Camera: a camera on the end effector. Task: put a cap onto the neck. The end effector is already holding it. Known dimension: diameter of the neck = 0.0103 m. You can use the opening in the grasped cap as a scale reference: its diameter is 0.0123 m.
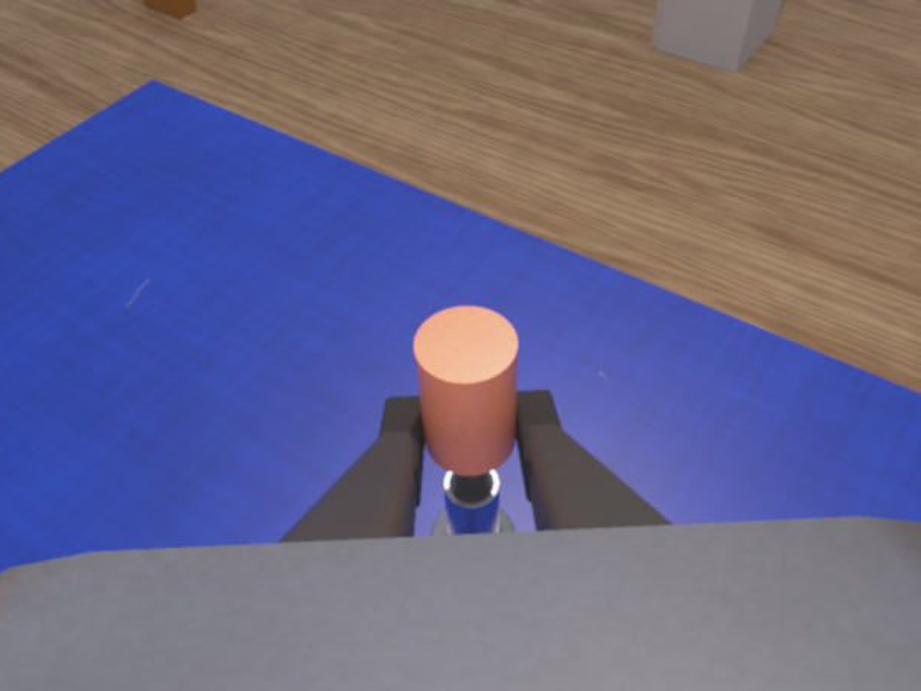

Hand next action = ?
It's lined up and straight, so slide it straight on.
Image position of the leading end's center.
(470, 438)
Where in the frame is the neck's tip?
(471, 482)
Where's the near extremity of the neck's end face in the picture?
(472, 506)
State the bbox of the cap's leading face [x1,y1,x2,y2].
[425, 403, 515, 476]
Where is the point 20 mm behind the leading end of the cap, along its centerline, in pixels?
(466, 362)
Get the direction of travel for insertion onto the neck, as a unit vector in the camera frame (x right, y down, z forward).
[0.03, 0.66, 0.75]
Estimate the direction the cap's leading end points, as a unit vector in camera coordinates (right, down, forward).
[0.04, 0.65, 0.76]
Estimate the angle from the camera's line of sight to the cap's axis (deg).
36.0°
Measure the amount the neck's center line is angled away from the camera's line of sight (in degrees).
33.3°
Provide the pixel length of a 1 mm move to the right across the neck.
5.4
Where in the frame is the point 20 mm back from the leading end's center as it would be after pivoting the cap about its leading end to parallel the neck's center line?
(467, 361)
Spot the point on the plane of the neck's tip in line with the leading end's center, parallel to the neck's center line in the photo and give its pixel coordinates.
(471, 483)
